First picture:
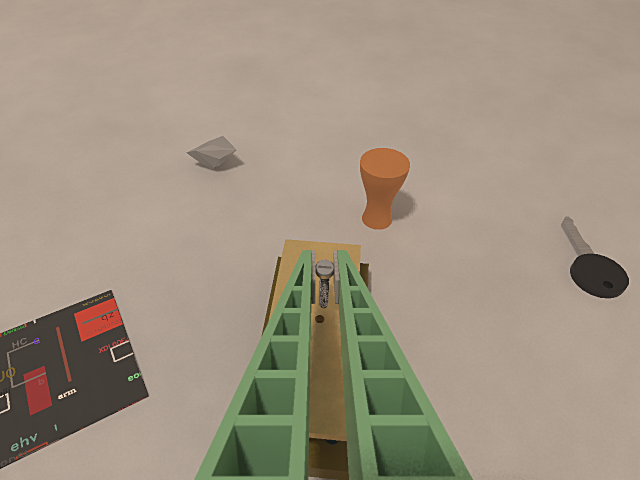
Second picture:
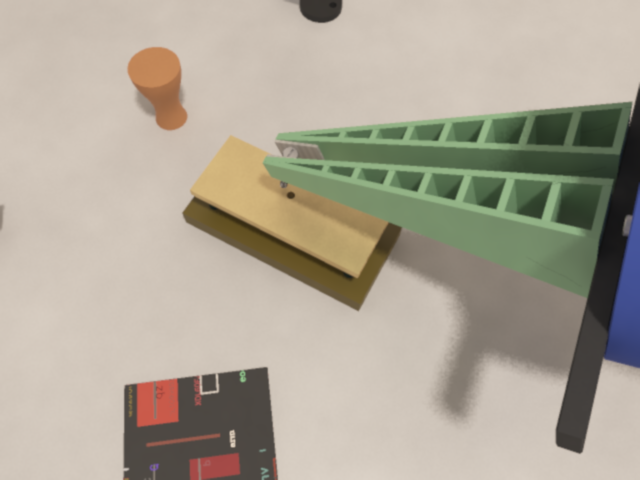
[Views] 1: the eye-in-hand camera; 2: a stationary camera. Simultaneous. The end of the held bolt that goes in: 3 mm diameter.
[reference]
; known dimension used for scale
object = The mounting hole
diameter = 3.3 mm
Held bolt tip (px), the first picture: (323, 304)
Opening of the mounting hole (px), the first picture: (319, 319)
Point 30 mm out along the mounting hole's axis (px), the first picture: (320, 261)
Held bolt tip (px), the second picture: (283, 185)
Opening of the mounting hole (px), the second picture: (290, 195)
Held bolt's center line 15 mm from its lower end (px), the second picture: (287, 166)
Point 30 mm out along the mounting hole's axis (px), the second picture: (288, 152)
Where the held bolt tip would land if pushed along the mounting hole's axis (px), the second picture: (283, 189)
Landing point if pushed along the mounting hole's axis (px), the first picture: (323, 310)

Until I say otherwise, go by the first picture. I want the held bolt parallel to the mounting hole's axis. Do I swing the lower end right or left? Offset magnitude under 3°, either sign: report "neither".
neither

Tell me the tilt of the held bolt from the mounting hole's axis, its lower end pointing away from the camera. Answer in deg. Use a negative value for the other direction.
+9

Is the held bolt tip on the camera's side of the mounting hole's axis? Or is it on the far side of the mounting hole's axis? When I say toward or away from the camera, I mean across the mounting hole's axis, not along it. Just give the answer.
Far side
